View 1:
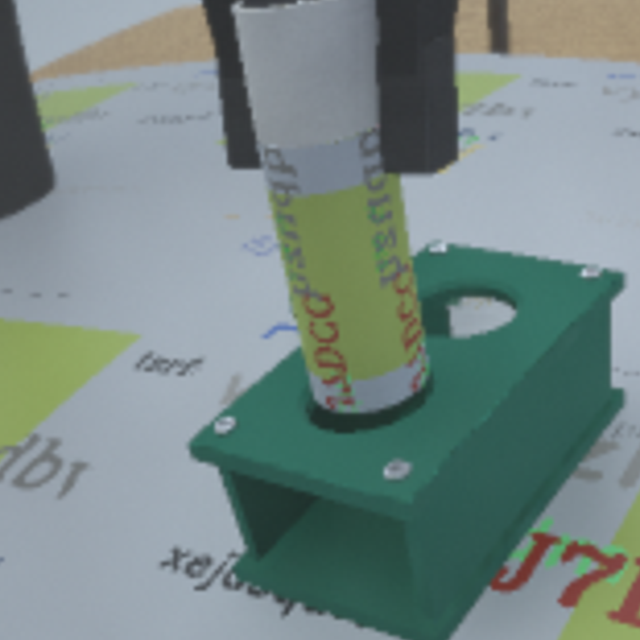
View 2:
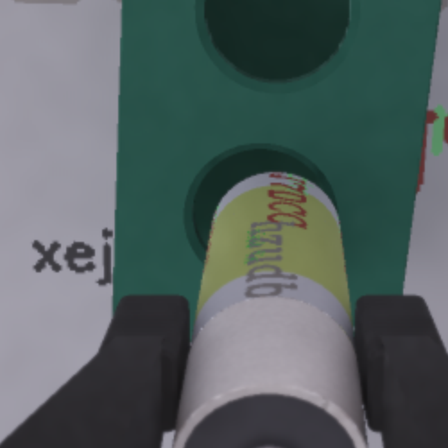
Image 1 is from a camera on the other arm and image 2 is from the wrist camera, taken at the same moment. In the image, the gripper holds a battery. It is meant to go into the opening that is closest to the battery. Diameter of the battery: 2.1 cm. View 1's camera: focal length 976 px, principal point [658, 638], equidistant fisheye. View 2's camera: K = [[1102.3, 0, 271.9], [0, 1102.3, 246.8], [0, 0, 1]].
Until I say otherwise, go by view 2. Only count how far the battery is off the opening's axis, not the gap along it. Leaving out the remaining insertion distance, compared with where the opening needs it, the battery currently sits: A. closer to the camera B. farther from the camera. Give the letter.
B

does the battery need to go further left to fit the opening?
yes

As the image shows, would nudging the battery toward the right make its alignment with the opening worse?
Yes

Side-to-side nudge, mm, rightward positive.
-3 mm
